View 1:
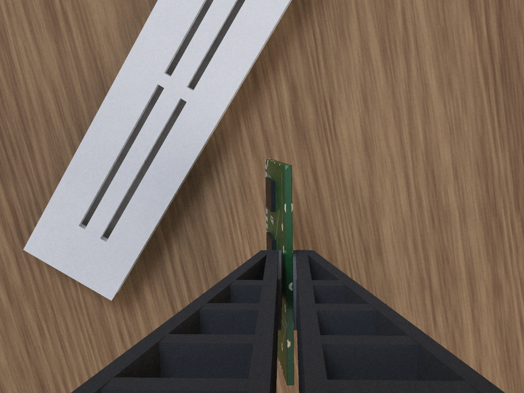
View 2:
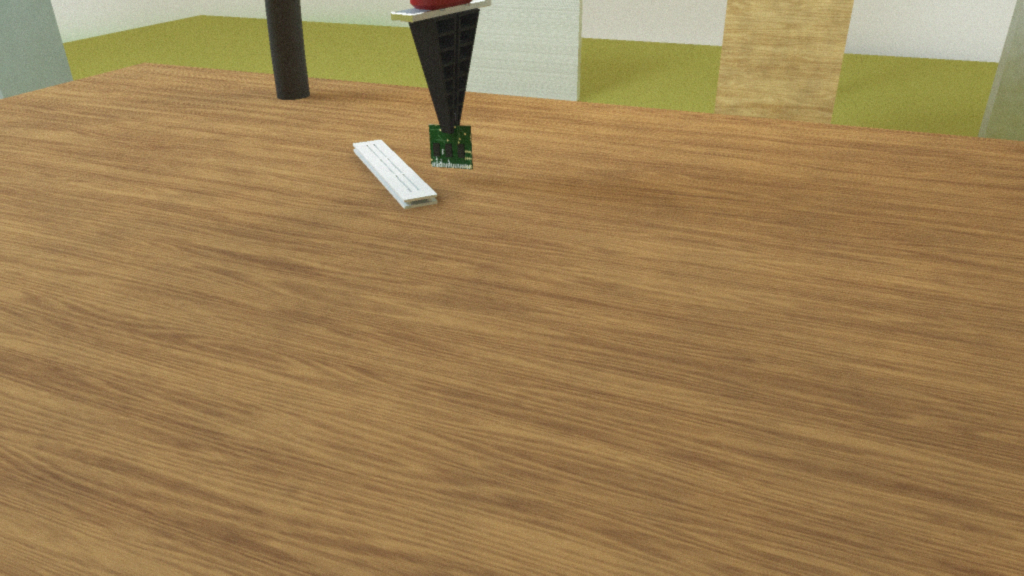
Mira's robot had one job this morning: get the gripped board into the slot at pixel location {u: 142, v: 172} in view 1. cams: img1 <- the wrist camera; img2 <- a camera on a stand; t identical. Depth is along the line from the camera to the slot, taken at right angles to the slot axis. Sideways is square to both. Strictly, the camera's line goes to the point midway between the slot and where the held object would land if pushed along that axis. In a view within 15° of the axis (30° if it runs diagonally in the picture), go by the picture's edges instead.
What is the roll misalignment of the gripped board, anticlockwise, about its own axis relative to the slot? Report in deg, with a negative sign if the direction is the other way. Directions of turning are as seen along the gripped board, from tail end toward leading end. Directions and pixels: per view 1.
32
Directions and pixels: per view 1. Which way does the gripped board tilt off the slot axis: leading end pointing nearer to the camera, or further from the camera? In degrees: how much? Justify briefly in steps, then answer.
Leading end at (269, 243)
30 mm back along its center line: (284, 268)
If it were straight, that would be at (265, 284)
The difference has a component of 22.5 px nearer to the camera
At about 4.29 px/mm, that's 22.5 / 4.29 = 5.2 mm
Its tail end leans asin(5.2 / 30) = 10° that way, so its leading end points further from the camera
=> Further, 10 degrees
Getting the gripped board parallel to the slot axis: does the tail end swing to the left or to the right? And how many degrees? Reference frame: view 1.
Left, 3 degrees
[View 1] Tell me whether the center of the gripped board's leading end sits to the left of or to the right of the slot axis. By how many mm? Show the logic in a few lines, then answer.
Leading end at (269, 243), slot at (142, 172)
Gap along the axis ≈ 6.0 mm
Pushed straight in, it lands at (269, 237)
Its miss has a component of 143.2 px to the right
Scale that way ≈ 3.55 px/mm
Offset = 143.2 / 3.55 = 40.3 mm
=> Right, 40.3 mm
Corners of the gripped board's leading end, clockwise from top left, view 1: (265, 160), (270, 160), (273, 324), (267, 325)
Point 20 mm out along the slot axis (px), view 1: (121, 186)
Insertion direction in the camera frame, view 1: [0.04, -0.22, 0.97]
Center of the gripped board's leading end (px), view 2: (451, 167)
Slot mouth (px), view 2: (410, 182)
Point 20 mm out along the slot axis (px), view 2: (409, 160)
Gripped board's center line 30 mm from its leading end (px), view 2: (449, 134)
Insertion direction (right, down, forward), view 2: [0.01, 0.88, 0.47]
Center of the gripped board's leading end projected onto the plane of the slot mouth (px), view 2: (452, 174)
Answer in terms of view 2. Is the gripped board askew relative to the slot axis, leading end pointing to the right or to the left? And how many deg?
0 degrees
